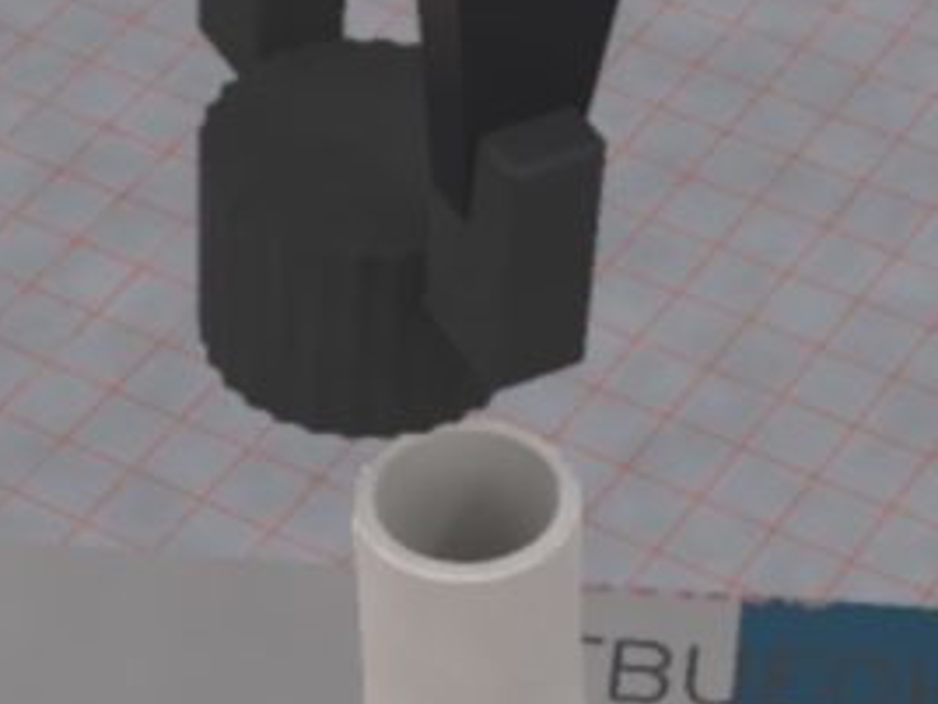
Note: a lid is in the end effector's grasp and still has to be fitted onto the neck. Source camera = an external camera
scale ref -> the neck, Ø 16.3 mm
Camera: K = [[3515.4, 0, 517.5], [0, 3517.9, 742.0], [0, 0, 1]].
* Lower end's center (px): (363, 325)
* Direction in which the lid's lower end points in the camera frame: [-0.06, 0.66, 0.75]
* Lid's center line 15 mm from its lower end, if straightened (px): (352, 155)
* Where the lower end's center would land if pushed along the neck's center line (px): (372, 457)

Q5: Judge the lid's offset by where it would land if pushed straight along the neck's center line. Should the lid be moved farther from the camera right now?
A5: No

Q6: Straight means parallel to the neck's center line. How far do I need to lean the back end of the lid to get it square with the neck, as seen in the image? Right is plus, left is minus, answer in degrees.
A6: -4°
